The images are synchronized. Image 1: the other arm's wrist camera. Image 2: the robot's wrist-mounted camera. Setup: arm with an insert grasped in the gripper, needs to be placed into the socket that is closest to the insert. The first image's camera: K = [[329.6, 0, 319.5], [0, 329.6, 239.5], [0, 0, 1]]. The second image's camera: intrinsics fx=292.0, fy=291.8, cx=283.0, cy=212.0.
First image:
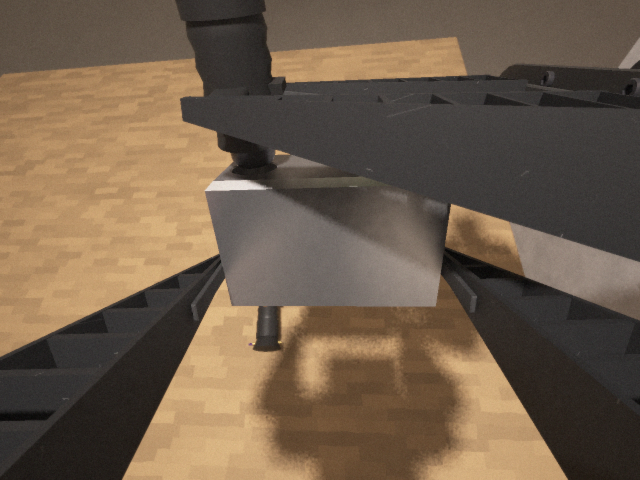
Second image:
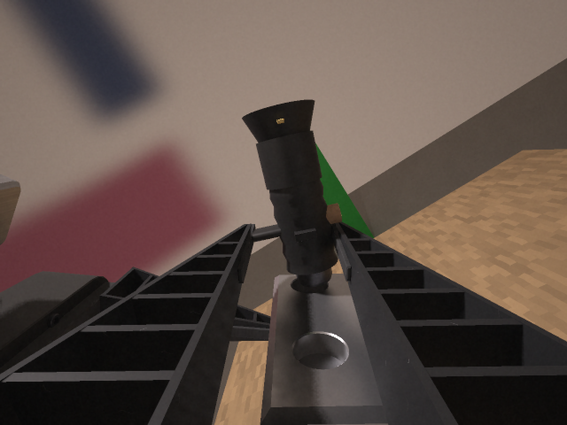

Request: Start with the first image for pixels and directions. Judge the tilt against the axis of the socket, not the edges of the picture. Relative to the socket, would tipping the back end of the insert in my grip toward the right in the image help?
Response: Yes

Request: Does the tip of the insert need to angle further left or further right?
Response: Further left

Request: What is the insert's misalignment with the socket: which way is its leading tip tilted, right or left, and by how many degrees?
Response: Right, 3 degrees

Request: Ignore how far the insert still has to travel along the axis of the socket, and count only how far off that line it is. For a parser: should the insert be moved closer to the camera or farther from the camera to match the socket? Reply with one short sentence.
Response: It should be moved closer to the camera.

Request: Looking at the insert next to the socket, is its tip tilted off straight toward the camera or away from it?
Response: Its tip is tilted off away from the camera.

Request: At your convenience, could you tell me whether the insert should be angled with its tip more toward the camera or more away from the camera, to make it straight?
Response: Toward
